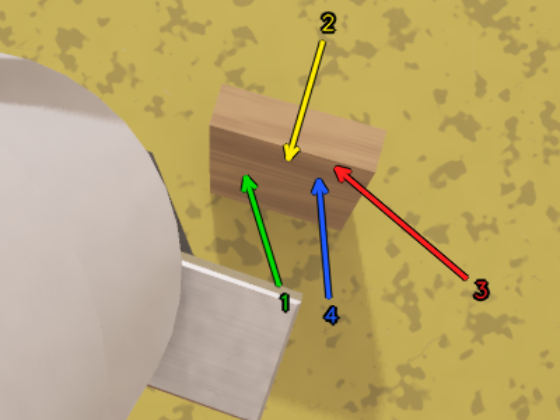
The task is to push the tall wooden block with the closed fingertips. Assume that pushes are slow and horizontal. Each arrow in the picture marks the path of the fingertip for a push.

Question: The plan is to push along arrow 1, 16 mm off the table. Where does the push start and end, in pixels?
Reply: From (278, 284) to (246, 177)

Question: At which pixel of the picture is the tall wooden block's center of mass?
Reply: (287, 165)

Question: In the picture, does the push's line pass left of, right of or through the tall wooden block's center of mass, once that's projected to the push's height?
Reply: Left of it

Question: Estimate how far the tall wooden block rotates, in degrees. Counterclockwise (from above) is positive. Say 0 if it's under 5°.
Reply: -23
